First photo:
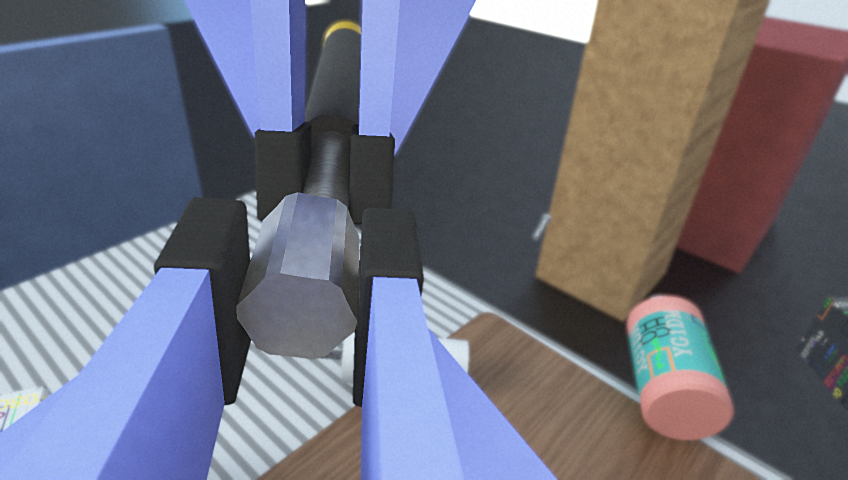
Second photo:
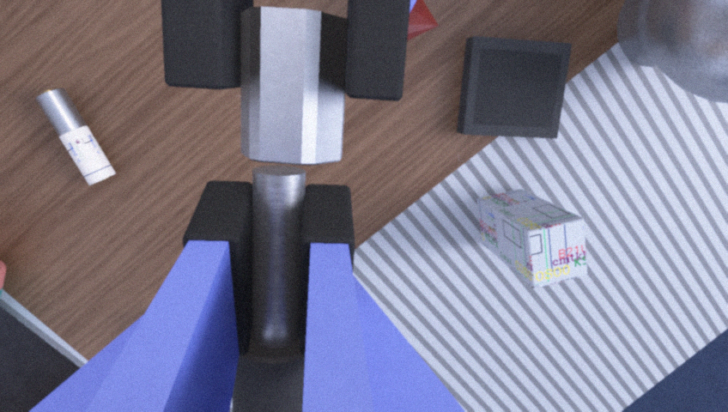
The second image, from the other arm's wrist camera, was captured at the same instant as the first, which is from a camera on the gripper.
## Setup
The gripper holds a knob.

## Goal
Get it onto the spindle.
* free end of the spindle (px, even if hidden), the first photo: (323, 219)
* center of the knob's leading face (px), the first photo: (311, 232)
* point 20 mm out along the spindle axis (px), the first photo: (312, 294)
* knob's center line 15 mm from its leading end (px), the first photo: (302, 290)
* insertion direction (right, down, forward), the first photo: [-0.09, -0.55, 0.83]
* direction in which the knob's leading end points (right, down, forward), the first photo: [-0.08, -0.57, 0.82]
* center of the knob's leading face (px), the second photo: (291, 157)
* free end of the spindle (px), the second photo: (279, 170)
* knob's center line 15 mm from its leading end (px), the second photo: (294, 59)
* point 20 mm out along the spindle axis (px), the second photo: (281, 36)
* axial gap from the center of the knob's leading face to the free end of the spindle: 2.0 mm
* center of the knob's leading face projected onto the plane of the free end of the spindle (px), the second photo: (291, 169)
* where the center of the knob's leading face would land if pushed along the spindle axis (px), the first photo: (312, 226)

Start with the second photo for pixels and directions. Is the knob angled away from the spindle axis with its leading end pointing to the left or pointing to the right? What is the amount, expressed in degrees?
0°

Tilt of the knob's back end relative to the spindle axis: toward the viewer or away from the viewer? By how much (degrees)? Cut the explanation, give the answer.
1° away

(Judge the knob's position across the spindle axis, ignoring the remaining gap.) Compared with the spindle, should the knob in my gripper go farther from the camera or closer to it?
It should go closer to the camera.

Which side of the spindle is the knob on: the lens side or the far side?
the far side

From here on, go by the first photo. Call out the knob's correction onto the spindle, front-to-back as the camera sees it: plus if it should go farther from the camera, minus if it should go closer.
-1.6 mm
